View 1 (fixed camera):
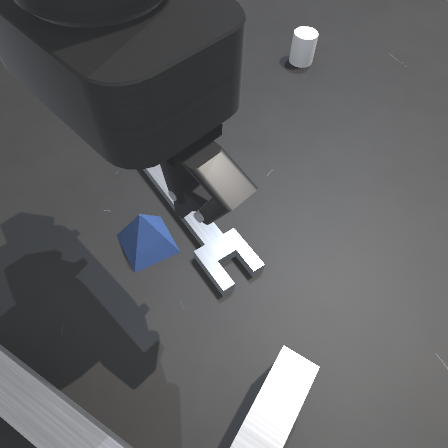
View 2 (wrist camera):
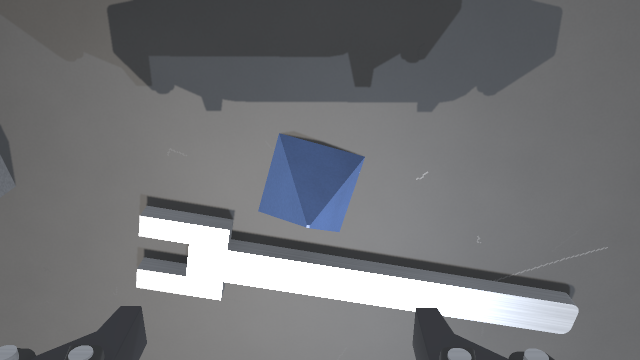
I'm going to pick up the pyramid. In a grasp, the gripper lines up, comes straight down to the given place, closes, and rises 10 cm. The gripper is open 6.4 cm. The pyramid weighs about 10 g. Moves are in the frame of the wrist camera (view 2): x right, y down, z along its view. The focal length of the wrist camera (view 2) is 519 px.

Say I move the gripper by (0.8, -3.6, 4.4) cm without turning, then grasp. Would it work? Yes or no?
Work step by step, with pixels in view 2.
Open fingertips: (214, 174) and (412, 175)
Their height above the table: 2.0 cm
Way in: clear.
The fingers overlap it by 0.2 cm from their tips.
They meet a corner or a slope.
That's too steep for friction to hold.
Answer: No
